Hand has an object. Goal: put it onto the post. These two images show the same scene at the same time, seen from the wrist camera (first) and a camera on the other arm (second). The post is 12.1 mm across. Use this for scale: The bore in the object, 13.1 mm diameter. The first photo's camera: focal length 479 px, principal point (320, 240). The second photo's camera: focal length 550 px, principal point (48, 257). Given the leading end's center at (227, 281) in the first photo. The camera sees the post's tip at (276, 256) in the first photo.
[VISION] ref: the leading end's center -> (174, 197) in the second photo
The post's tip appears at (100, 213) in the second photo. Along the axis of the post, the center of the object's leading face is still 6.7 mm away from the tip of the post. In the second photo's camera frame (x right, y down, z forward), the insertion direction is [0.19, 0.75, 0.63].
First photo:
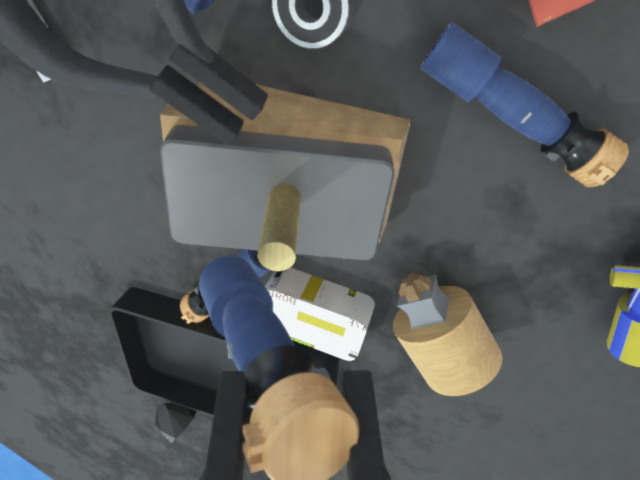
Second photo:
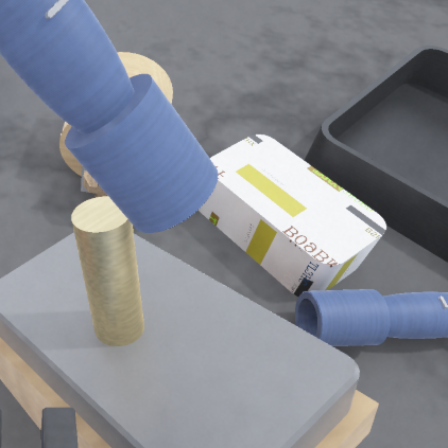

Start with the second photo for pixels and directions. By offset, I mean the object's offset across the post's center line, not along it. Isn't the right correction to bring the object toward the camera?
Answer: No

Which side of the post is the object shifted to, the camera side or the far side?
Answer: The camera side, 7.1 mm.

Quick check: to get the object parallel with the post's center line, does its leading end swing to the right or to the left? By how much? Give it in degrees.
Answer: 29° left

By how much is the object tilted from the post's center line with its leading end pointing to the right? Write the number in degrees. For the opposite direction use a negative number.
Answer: 29

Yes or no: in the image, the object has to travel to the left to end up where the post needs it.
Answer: Yes

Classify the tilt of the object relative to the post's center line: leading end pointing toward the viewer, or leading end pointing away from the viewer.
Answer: Toward

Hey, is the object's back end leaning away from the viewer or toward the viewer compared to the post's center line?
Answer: Away
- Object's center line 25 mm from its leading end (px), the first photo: (246, 318)
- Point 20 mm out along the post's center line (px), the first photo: (269, 302)
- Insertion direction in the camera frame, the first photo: [0.02, -0.63, 0.78]
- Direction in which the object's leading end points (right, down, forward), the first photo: [-0.38, -0.33, 0.87]
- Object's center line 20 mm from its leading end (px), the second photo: (109, 114)
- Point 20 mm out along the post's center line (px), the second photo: (86, 125)
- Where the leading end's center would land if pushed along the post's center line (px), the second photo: (176, 226)
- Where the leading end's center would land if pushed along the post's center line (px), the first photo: (231, 267)
